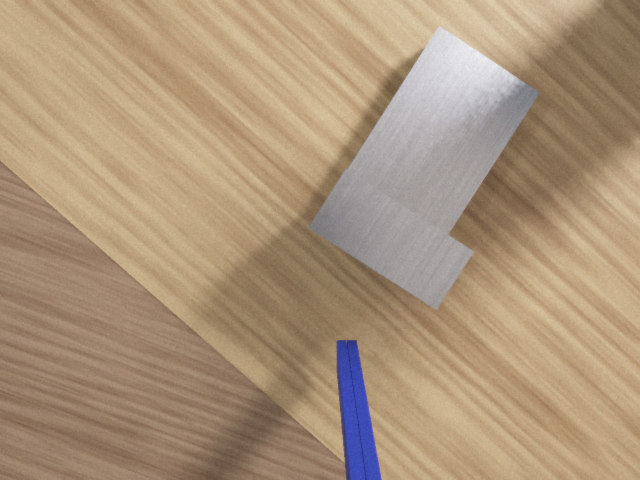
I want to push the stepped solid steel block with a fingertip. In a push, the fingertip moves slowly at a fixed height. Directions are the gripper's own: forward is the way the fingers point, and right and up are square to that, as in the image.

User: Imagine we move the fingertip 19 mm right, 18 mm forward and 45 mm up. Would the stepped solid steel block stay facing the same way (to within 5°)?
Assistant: Yes.

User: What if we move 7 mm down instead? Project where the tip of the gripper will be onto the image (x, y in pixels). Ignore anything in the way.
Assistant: (345, 368)
